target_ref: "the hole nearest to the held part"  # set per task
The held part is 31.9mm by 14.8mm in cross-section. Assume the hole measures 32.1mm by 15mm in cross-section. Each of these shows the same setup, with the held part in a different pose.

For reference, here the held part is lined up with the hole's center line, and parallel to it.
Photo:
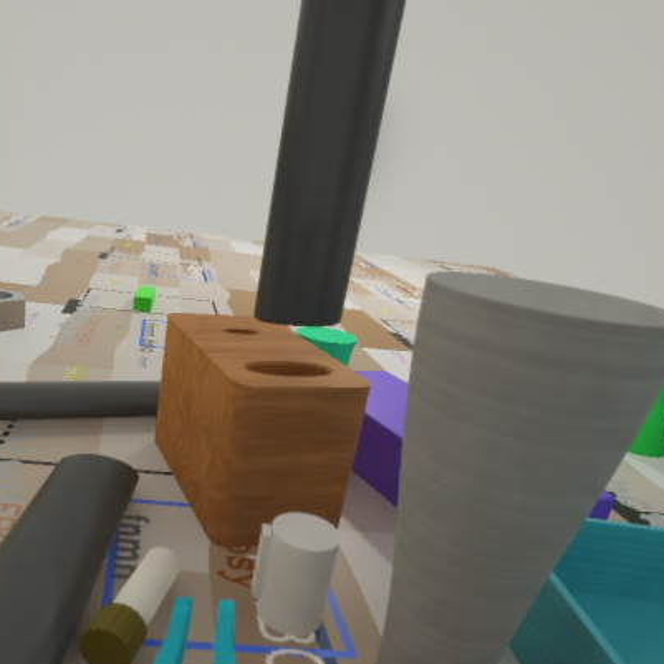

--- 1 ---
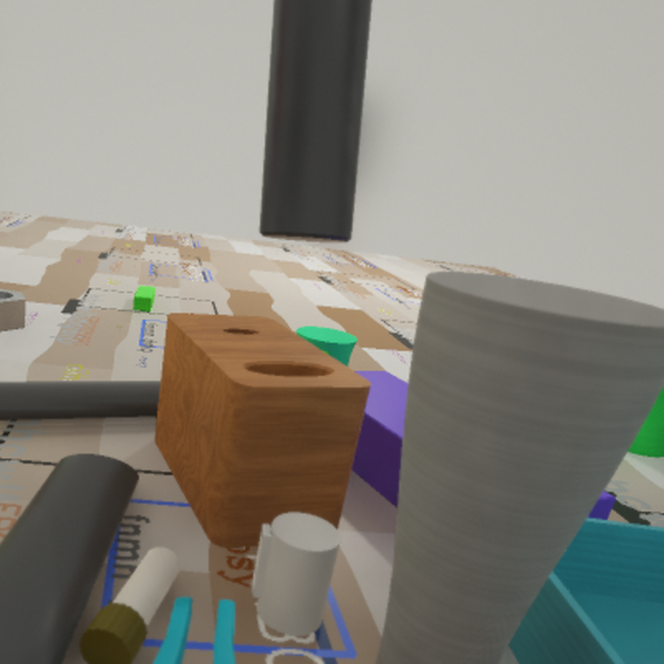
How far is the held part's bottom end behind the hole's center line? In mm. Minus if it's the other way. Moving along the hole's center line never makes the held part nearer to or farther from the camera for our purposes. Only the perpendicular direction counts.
-1.2
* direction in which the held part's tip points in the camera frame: [-0.05, 0.98, 0.17]
